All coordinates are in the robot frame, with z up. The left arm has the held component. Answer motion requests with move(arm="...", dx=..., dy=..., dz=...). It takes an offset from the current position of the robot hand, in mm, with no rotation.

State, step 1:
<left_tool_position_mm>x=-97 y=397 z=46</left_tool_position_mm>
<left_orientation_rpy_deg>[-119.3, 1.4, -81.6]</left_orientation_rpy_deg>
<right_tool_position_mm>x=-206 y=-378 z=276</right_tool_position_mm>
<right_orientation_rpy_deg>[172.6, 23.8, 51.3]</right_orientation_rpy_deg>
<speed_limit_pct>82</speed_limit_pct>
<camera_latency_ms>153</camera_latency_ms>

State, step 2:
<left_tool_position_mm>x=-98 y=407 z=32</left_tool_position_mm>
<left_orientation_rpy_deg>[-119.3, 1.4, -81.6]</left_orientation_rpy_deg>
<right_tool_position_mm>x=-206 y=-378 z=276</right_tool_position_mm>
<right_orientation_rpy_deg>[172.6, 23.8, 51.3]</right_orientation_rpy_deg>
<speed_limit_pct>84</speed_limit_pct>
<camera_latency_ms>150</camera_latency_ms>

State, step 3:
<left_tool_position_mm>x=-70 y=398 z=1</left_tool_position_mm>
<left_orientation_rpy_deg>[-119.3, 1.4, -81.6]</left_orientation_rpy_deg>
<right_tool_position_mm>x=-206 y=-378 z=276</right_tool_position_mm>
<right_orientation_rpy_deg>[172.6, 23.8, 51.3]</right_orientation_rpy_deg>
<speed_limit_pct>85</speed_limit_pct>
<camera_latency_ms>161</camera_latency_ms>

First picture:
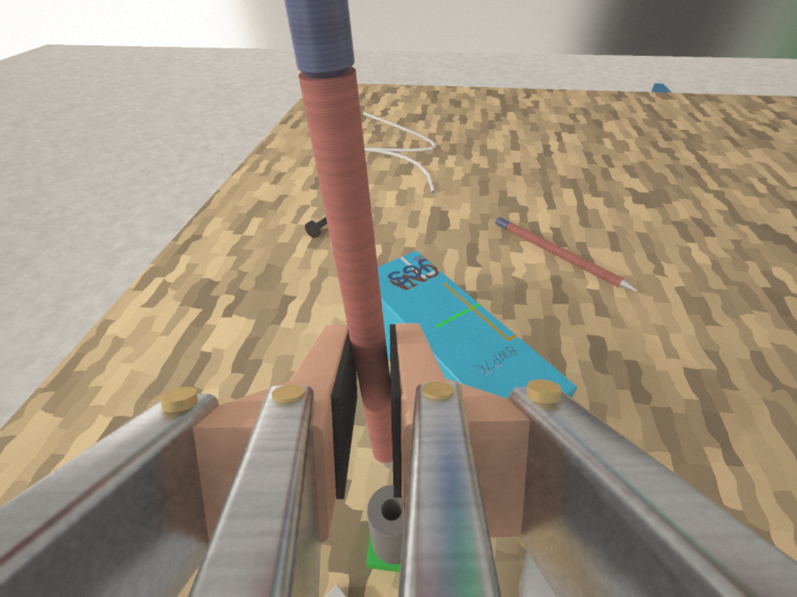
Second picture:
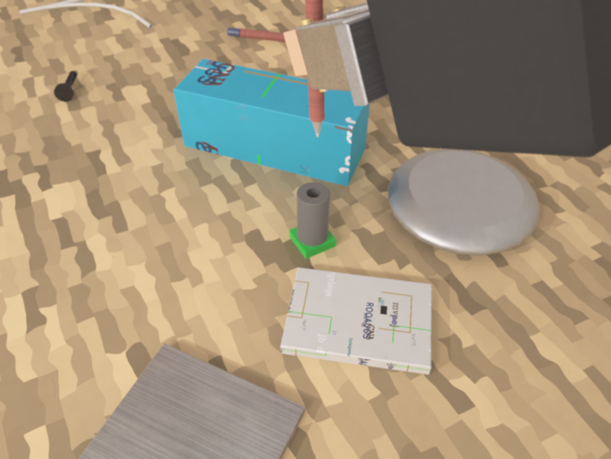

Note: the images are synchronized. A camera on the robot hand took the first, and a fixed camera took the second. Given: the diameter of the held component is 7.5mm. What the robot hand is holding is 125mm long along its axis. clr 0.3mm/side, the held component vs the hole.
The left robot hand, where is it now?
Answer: x=-70 y=398 z=1
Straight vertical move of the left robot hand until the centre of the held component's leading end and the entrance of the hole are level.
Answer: move(arm="left", dx=0, dy=0, dz=-41)
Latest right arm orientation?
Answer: [172.6, 23.8, 51.3]
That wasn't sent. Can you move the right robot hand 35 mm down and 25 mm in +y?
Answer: move(arm="right", dx=0, dy=25, dz=-35)
